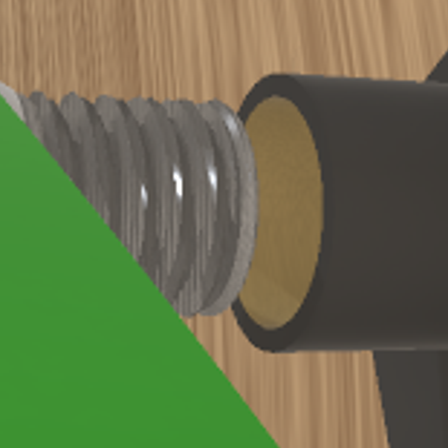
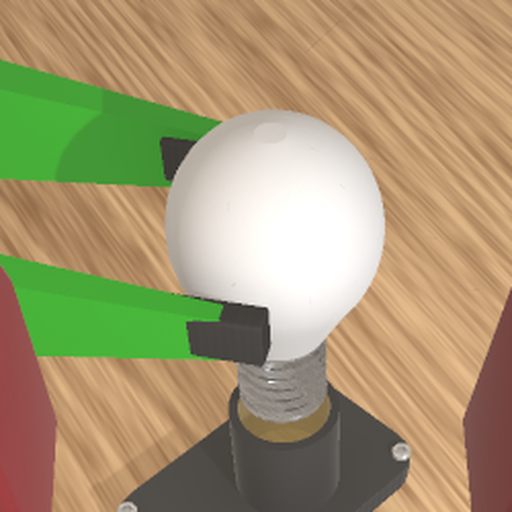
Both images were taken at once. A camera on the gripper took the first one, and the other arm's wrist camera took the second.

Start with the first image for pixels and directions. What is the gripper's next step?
It's lined up and straight, so slide it straight in.
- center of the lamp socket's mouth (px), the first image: (270, 212)
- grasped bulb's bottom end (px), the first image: (218, 209)
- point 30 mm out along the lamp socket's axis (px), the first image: (28, 207)
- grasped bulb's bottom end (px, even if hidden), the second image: (282, 391)
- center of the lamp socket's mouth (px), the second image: (283, 406)
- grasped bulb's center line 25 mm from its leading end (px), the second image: (279, 328)
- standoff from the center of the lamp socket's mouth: 7.0 mm
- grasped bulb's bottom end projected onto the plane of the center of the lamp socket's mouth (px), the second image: (283, 407)
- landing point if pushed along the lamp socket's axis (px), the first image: (271, 210)
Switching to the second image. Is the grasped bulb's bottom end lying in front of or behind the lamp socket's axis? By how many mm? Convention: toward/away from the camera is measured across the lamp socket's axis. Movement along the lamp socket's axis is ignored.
in front, 0.3 mm
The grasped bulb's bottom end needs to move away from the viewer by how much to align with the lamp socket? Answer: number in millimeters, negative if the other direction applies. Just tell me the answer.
0.3
